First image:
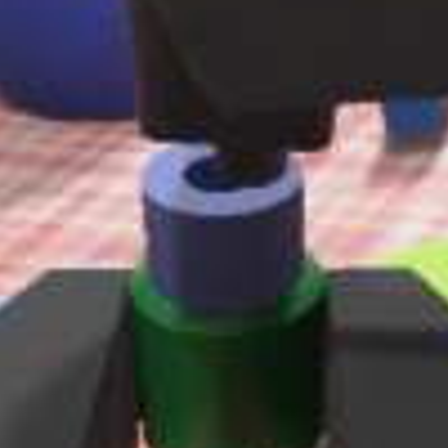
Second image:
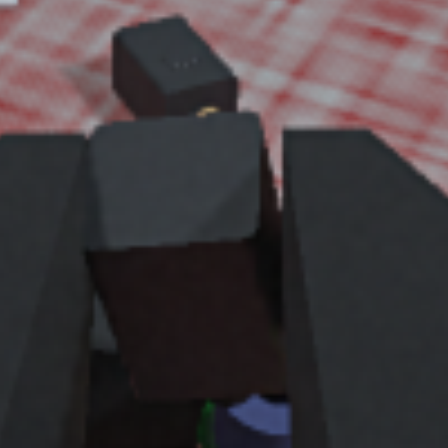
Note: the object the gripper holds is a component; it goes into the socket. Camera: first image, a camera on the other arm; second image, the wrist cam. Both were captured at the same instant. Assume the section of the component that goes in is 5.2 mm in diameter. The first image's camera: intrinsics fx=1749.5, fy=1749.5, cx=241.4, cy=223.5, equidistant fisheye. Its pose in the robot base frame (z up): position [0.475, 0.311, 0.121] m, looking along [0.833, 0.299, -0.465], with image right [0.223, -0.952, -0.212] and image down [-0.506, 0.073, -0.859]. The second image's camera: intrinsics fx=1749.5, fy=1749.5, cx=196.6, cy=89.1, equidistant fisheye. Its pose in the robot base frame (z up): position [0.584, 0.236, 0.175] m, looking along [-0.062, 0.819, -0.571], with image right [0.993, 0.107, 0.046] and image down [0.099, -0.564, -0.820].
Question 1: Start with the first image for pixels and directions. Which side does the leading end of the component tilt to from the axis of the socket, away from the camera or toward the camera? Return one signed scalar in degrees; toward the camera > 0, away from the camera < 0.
-12
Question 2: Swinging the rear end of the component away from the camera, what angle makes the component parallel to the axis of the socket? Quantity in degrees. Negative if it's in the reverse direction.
12
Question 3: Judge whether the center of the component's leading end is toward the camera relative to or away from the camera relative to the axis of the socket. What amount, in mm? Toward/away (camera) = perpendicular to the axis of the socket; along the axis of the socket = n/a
Toward, 5.3 mm
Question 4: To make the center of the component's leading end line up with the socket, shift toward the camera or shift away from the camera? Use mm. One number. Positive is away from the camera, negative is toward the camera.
5.3
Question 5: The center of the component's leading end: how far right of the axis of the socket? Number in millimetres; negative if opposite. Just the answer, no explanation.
2.3
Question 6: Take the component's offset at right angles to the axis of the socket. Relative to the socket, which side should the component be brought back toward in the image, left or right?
Left
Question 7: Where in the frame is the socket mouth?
(221, 173)
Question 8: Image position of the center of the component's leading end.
(252, 166)
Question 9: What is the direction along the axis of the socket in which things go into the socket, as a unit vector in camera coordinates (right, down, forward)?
[0.03, 0.86, 0.51]
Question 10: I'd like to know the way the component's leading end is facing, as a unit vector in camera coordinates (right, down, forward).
[0.05, 0.74, 0.67]
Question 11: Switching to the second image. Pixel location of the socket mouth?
(283, 379)
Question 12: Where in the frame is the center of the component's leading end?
(231, 384)
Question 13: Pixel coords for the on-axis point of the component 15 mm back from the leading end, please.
(201, 282)
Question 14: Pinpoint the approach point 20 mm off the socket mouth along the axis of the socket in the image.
(298, 239)
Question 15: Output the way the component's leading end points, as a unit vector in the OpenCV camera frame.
[0.18, 0.68, 0.71]
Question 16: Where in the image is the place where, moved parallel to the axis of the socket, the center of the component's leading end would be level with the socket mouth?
(229, 405)
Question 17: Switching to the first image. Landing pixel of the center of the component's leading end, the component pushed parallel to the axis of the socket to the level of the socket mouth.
(254, 207)
